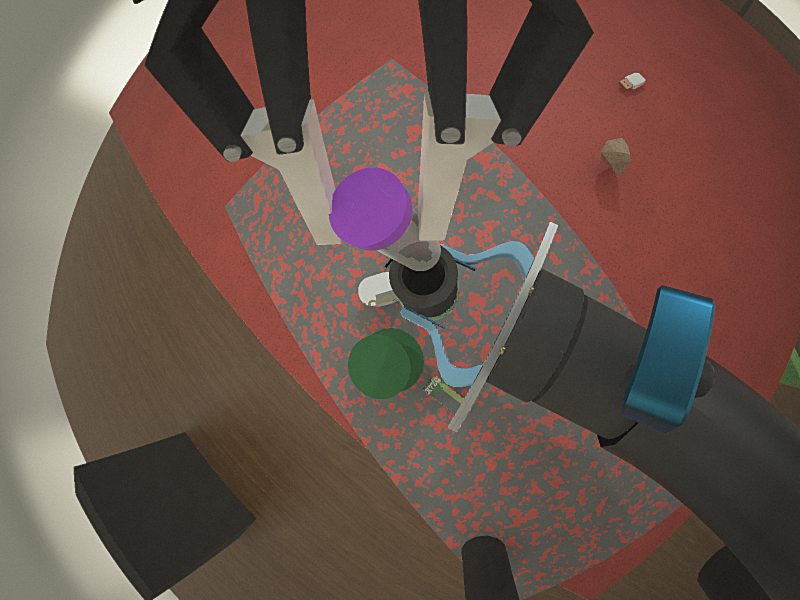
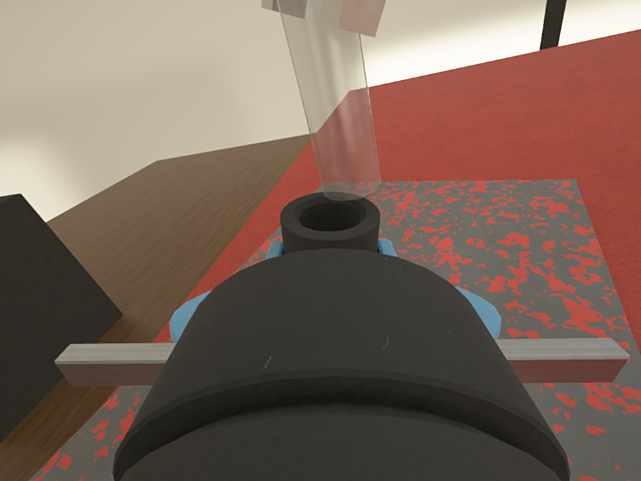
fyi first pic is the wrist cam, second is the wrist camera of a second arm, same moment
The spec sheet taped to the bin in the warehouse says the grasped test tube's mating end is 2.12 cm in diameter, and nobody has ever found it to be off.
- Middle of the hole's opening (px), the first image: [423, 273]
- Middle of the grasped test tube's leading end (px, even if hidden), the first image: [421, 251]
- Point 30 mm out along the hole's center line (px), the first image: [416, 254]
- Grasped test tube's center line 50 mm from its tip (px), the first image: [391, 226]
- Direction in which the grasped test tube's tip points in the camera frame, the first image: [0.28, 0.04, 0.96]
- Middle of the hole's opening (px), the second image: [329, 212]
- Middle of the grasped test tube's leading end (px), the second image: [352, 190]
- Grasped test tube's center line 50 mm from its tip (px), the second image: [322, 31]
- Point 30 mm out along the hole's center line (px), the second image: [328, 128]
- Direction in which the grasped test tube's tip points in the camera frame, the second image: [0.23, 0.83, 0.51]
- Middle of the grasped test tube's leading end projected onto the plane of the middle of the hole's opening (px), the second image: [352, 205]
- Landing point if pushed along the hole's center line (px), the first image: [422, 255]

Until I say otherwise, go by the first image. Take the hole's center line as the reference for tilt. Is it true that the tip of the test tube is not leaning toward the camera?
Yes

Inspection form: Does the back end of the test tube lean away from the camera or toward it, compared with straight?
The back end leans 7° toward the camera.

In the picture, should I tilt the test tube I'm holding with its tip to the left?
Yes

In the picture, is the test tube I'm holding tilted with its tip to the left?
No

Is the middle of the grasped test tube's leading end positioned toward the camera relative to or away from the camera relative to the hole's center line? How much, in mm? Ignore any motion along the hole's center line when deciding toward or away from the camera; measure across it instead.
Away, 10 mm

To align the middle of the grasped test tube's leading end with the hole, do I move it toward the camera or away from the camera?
Toward

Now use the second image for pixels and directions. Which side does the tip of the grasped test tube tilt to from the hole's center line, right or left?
Right

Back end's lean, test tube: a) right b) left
b
